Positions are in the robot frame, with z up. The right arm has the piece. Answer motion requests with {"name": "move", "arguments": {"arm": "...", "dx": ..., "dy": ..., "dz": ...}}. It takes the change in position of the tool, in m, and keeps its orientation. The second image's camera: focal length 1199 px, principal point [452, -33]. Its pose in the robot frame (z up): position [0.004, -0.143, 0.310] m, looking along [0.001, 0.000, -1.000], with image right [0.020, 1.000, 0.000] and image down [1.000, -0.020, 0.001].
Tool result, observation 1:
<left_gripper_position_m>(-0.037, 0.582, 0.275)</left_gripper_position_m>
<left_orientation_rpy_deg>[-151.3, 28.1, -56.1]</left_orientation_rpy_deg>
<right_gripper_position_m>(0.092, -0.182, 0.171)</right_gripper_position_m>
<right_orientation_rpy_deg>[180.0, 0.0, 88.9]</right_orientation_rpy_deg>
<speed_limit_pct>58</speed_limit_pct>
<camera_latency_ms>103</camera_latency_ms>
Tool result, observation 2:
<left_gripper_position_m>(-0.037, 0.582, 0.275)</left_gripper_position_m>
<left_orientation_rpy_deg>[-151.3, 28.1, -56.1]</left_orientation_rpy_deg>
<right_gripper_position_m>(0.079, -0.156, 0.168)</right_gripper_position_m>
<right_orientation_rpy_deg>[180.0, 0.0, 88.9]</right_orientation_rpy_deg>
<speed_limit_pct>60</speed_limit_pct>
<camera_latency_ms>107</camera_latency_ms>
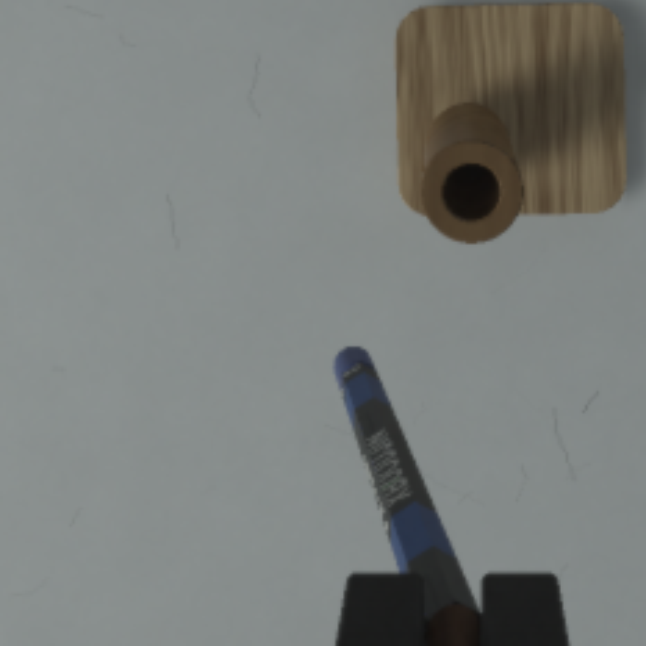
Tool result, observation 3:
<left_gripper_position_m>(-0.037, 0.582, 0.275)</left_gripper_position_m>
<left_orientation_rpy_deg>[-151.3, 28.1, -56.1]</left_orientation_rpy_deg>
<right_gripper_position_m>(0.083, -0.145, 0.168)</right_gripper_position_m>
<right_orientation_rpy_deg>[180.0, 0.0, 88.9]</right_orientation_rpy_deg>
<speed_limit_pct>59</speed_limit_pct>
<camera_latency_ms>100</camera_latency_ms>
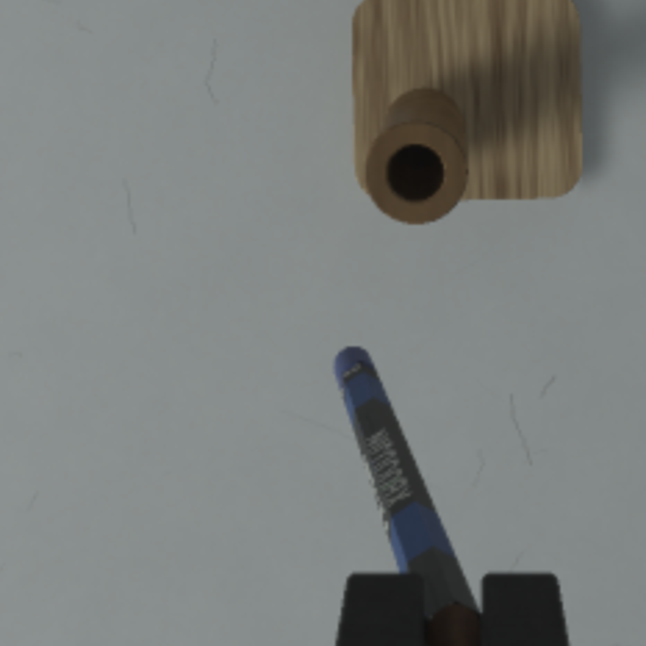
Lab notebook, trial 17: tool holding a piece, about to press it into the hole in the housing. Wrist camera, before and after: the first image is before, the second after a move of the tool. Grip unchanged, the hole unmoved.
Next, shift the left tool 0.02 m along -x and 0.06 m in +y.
{"name": "move", "arguments": {"arm": "left", "dx": -0.020, "dy": 0.060, "dz": 0.000}}
